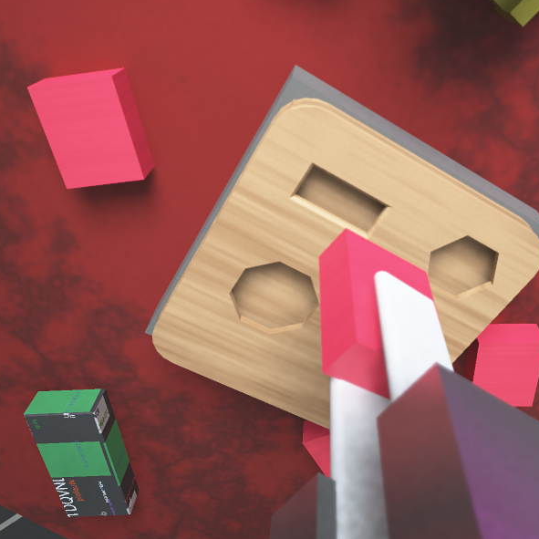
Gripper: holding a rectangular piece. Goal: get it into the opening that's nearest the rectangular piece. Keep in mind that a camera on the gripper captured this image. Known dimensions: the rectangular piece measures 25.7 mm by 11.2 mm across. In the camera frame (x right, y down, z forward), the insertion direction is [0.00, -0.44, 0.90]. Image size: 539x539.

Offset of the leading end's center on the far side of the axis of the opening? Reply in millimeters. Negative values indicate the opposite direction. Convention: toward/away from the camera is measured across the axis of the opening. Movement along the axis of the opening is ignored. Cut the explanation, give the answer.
3.4
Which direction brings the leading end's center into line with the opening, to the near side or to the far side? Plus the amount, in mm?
3.4 mm to the near side
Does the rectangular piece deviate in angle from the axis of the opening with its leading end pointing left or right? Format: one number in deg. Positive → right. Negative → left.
-1
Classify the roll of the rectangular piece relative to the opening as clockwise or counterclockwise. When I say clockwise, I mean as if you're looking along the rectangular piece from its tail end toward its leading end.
Clockwise
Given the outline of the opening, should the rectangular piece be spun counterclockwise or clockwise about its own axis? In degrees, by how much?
4 deg counterclockwise
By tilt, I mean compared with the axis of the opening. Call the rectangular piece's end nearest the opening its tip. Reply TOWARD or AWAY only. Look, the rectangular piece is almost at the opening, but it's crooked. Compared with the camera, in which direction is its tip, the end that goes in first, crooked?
TOWARD
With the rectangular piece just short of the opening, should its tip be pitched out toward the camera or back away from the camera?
Back away from the camera
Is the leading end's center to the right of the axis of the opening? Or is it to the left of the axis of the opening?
Right
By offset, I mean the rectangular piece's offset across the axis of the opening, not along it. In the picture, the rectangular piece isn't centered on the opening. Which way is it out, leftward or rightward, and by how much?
Rightward, 7.1 mm
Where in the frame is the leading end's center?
(373, 264)
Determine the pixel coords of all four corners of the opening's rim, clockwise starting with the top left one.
(313, 166), (387, 208), (367, 236), (293, 197)
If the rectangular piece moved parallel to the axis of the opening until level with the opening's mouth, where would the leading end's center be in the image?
(365, 210)
